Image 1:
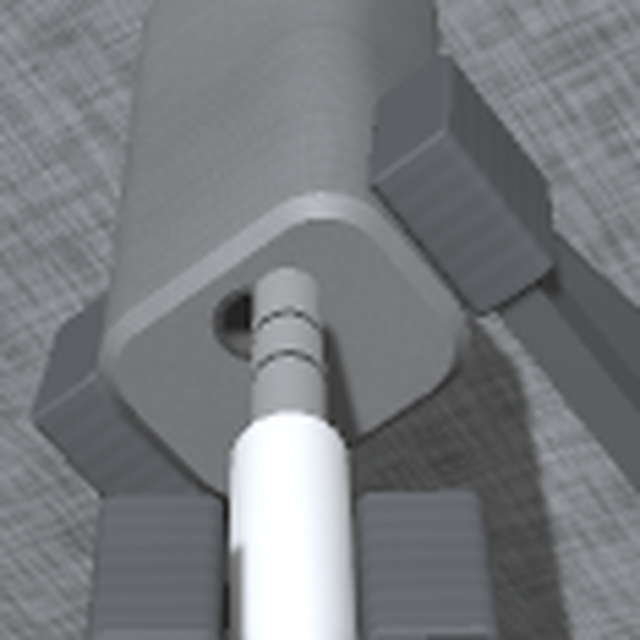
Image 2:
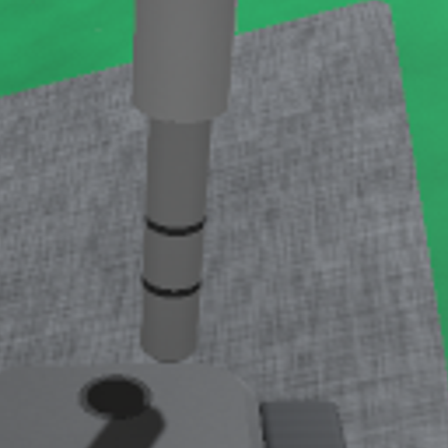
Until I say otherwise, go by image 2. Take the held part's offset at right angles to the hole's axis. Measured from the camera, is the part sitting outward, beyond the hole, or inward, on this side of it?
Outward
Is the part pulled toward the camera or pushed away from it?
pushed
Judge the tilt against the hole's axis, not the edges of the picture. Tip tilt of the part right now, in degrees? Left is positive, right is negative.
+2°
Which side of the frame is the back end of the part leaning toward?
Right
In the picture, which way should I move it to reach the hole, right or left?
left
